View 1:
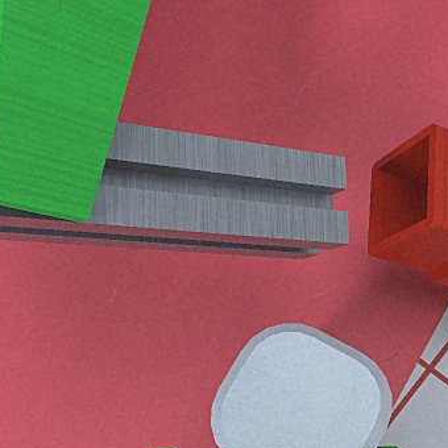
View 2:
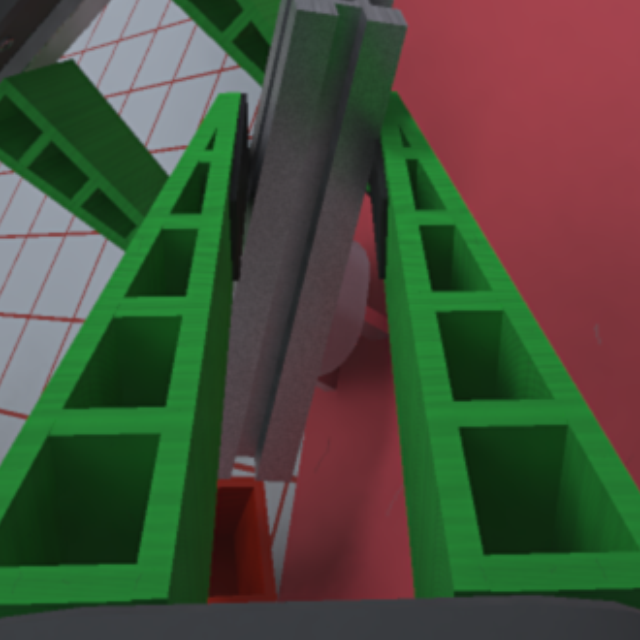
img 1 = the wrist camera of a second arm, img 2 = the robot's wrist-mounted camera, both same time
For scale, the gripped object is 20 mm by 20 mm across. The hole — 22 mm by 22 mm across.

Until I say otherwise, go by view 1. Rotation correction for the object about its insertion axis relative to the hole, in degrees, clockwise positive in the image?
-6
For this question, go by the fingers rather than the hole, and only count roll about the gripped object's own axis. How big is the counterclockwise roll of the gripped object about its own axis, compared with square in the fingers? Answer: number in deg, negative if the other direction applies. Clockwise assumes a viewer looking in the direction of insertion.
+6
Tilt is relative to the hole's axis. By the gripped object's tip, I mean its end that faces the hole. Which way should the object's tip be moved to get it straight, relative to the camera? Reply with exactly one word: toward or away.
toward
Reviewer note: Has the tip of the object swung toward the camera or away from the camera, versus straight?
The tip has swung 7° away from the camera.
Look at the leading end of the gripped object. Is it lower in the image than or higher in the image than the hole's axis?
Lower
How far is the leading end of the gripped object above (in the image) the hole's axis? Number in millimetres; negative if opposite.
-10.0
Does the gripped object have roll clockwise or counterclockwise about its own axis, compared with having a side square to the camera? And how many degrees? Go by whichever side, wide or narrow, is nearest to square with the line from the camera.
Counterclockwise, 16 degrees
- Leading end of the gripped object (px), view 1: (322, 210)
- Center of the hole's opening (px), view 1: (400, 191)
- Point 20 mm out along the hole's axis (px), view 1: (331, 168)
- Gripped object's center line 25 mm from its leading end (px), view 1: (227, 200)
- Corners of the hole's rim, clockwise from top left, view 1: (376, 169), (429, 134), (426, 217), (372, 245)
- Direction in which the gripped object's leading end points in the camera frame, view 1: [0.86, 0.01, 0.51]
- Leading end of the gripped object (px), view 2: (241, 439)
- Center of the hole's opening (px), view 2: (210, 539)
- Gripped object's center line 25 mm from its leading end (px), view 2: (263, 344)
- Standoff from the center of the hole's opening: 19.9 mm
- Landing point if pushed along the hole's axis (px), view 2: (220, 492)
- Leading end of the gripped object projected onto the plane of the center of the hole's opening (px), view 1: (391, 231)
